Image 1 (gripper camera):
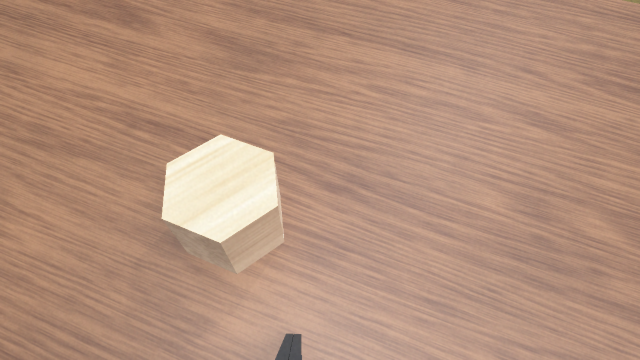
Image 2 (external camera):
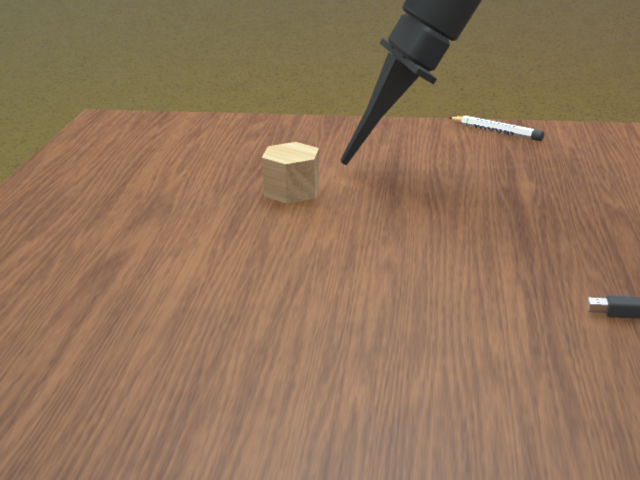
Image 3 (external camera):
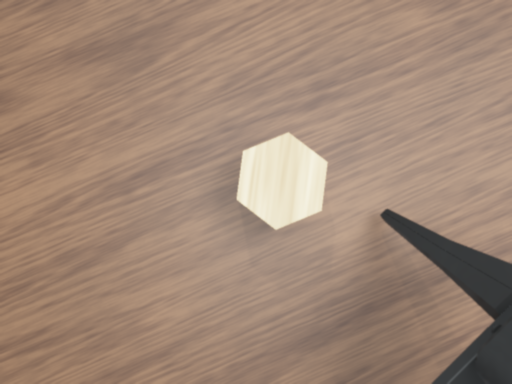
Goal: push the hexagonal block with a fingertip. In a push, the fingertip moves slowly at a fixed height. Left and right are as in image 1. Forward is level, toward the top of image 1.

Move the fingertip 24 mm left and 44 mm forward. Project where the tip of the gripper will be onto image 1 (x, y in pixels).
(245, 238)

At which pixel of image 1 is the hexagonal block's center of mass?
(229, 205)

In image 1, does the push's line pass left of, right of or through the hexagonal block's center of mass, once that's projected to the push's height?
Through it

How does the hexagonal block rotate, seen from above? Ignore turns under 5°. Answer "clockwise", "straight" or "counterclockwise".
straight

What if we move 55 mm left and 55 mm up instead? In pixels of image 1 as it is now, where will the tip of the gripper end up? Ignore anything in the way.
(89, 304)
